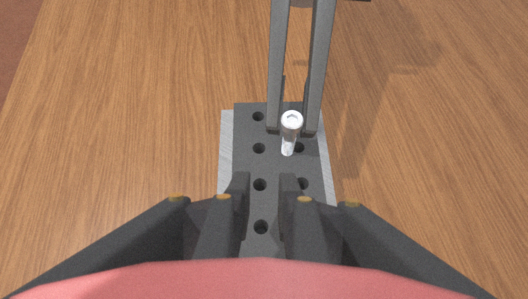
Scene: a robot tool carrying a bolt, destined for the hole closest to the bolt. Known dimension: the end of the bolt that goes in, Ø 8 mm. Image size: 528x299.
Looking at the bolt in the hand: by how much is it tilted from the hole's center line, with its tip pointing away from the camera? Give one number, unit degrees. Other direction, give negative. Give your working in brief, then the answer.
If it were straight, the bolt would be seen about 30° from end-on
It's seen about 29° from end-on
Its top leans 30 - 29 = 1° towards the camera, so its tip points away from the camera
Answer: +1

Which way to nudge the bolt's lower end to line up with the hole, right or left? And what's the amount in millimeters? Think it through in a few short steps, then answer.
Tip at (287, 151), hole at (298, 147)
Gap along the axis ≈ 0.2 mm
Pushed straight in, it lands at (287, 151)
Its miss has a component of 10.1 px left
Scale that way ≈ 1.52 px/mm
Offset = 10.1 / 1.52 = 6.6 mm
Answer: Right, 6.6 mm

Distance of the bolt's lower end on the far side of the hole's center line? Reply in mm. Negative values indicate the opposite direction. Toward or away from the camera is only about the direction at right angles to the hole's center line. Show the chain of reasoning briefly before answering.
Tip at (287, 151), hole at (298, 147)
Gap along the axis ≈ 0.2 mm
Pushed straight in, it lands at (287, 151)
Its miss has a component of 5.9 px towards the camera
Scale that way ≈ 1.31 px/mm
Offset = 5.9 / 1.31 = 4.5 mm
Answer: -4.5

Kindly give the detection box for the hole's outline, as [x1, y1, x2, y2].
[291, 141, 304, 152]

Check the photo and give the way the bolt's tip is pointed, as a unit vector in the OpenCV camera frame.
[-0.01, 0.48, 0.88]

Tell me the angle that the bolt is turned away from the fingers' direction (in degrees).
73 degrees

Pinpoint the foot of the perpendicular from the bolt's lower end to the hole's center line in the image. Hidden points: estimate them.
(298, 147)

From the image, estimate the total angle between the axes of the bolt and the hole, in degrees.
1 degree
